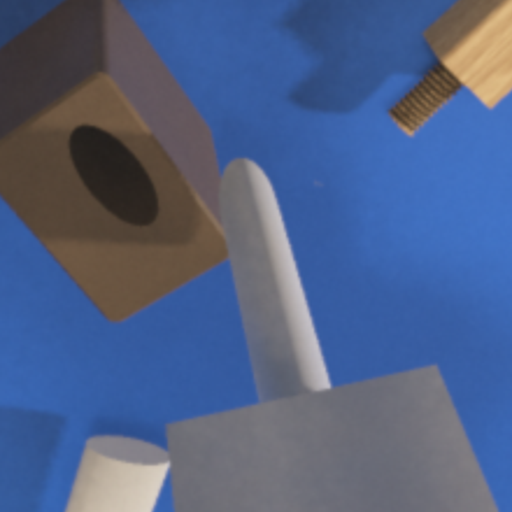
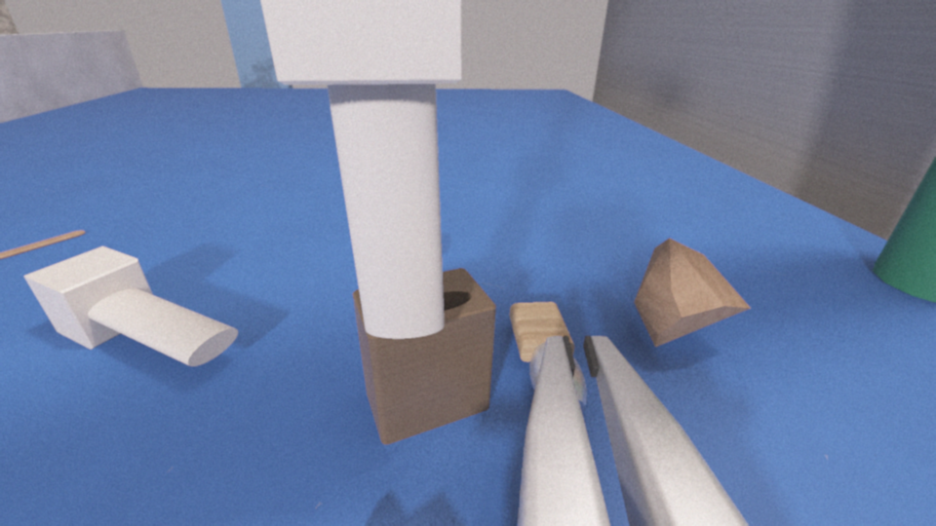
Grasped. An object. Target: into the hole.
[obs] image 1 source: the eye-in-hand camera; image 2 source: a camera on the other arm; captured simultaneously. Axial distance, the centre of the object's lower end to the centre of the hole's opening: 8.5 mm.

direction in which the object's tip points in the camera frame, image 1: [0.00, -0.64, 0.77]
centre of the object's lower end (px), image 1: (249, 215)
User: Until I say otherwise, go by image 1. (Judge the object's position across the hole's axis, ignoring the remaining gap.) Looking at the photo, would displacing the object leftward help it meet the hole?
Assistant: Yes
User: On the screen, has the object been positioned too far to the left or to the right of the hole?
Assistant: It has been positioned too far to the right.
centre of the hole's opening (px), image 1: (114, 177)
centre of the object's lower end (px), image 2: (405, 326)
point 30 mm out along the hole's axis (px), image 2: (439, 240)
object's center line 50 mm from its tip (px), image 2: (392, 199)
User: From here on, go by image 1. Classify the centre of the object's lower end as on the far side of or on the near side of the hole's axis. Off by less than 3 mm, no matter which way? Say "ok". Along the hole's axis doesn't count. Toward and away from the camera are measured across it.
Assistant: far side
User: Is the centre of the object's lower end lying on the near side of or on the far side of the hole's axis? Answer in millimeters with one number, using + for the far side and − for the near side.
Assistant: 10.3
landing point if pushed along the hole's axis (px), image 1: (245, 196)
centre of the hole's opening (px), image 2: (440, 301)
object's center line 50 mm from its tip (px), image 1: (283, 351)
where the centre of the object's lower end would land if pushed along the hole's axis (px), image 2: (406, 344)
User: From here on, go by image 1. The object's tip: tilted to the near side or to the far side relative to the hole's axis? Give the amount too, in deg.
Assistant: near side, 1 degree
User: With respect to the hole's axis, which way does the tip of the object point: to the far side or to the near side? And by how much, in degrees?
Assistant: near side, 1 degree
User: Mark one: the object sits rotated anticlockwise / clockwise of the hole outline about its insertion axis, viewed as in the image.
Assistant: clockwise
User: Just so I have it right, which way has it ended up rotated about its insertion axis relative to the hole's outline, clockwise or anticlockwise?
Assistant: Clockwise
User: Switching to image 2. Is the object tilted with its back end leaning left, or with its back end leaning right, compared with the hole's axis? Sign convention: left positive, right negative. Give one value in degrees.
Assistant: 1
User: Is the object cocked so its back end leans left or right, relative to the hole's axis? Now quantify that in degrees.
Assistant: left, 1 degree
